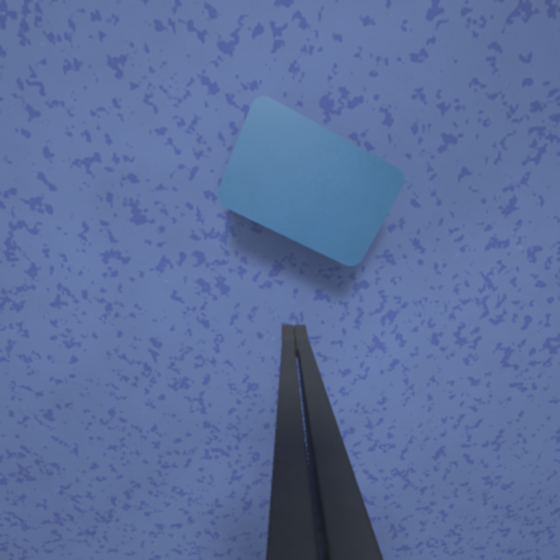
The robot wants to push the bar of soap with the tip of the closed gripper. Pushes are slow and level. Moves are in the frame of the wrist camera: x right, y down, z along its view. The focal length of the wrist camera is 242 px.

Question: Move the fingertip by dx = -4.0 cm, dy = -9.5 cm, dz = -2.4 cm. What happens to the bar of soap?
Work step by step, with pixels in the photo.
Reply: The push goes from [293, 329] to [216, 150].
In the photo, it goes mostly up.
The center of mass is at [307, 190].
The push's line passes left of the center of mass.
Pushing up, left of the center of mass, turns it clockwise.
Answer: It slides, and turns clockwise by about 25° (seen from above).
